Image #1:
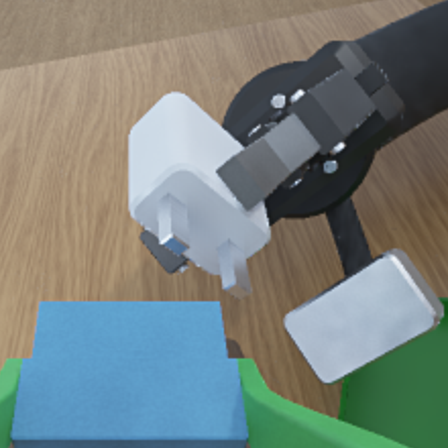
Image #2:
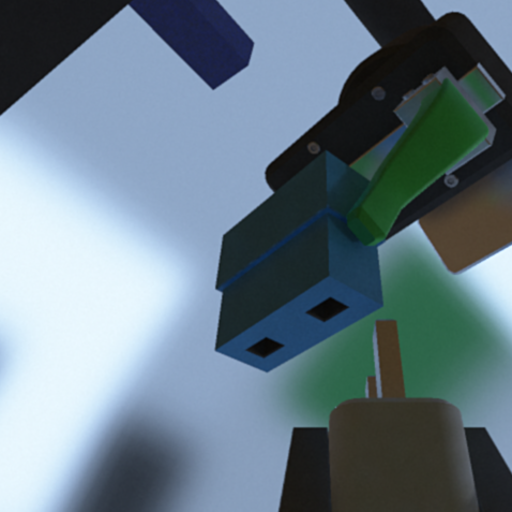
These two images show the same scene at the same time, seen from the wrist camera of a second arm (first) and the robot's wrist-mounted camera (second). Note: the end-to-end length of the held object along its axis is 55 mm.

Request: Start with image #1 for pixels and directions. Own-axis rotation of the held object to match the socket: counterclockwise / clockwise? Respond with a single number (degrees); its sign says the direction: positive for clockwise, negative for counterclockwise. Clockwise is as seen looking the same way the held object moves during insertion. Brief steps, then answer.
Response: Across its leading end, its midline runs from (201, 274) to (213, 265)
Matched to the socket, that would run from (206, 276) to (208, 263)
So it's rolled about 42° counterclockwise
=> +42

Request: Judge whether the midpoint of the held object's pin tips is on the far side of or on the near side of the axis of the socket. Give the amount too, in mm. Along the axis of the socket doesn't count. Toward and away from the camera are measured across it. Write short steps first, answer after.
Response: Image #1: leading end at (207, 270), socket at (129, 326)
Image #2: leading end at (379, 356), socket at (294, 329)
Let g be the gap along the axis, d the offset away from image #1's camera, and s the offset to the right in image #1
s ≈ 19.3 mm
In image #1 it looks 13.4 mm out along the axis: 0.73 g - 0.68 d + 0.06 s = 13.4
In image #2 it looks 17.5 mm across the axis (right is positive): -0.71 d + 0.71 s = 17.5
Solving: g = 11.8 mm, d = -5.3 mm
=> 5.3 mm to the near side

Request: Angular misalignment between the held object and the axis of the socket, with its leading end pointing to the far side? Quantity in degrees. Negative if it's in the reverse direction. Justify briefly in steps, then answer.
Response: Leading end at (207, 270)
50 mm back along its center line: (193, 156)
If it were straight, that would be at (193, 156)
The difference has a component of 0.0 px to the far side
At about 2.95 px/mm, that's 0.0 / 2.95 = 0.0 mm
Its rear end leans asin(0.0 / 50) = 0° that way
=> 0

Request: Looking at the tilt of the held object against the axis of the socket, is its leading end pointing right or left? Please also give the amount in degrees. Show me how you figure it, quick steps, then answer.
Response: Leading end at (207, 270)
50 mm back along its center line: (193, 156)
If it were straight, that would be at (193, 156)
The difference has a component of 0.0 px left
At about 3.41 px/mm, that's 0.0 / 3.41 = 0.0 mm
Its rear end leans asin(0.0 / 50) = 0° that way
=> 0°

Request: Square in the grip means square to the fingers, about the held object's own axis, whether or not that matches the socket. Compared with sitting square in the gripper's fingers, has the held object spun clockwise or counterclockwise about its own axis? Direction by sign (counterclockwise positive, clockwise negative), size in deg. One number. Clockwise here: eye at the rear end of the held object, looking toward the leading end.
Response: 0

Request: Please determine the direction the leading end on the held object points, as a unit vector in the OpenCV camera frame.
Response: [0.00, 0.72, -0.70]

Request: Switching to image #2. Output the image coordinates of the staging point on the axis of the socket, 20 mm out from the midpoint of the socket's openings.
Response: (292, 414)

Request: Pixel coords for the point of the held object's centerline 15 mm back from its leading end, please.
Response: (386, 429)

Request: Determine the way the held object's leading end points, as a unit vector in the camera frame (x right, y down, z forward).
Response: [0.00, -0.71, 0.71]

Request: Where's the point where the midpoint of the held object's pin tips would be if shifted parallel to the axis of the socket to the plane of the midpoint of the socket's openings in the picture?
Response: (374, 307)

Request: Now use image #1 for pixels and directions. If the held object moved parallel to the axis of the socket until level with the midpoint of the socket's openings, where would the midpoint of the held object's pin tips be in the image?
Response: (212, 304)
